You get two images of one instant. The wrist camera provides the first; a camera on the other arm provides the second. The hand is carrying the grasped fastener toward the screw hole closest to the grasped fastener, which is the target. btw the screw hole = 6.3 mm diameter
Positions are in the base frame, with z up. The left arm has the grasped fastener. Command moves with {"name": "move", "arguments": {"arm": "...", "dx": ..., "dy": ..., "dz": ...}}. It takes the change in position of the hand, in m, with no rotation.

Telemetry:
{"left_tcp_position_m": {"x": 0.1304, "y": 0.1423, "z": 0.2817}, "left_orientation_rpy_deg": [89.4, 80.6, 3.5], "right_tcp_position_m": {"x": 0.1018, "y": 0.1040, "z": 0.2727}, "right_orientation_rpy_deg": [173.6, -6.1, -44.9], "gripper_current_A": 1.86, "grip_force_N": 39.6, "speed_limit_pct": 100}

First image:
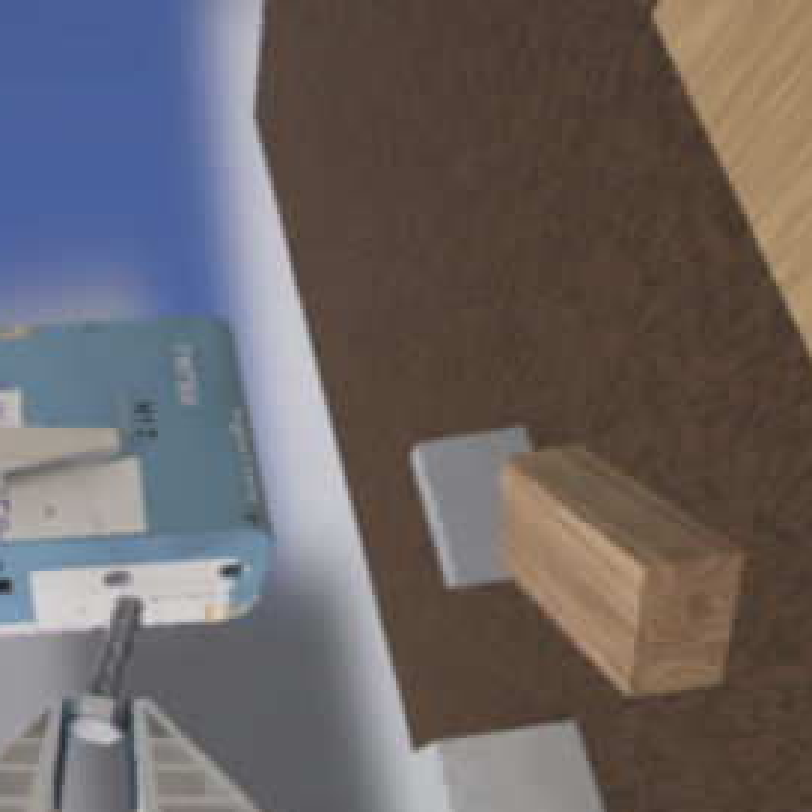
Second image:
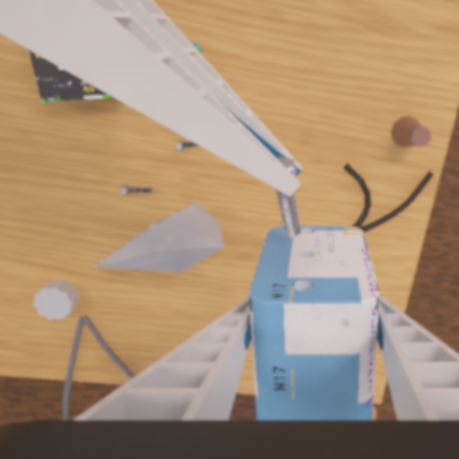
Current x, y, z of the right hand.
{"x": 0.1018, "y": 0.1040, "z": 0.2727}
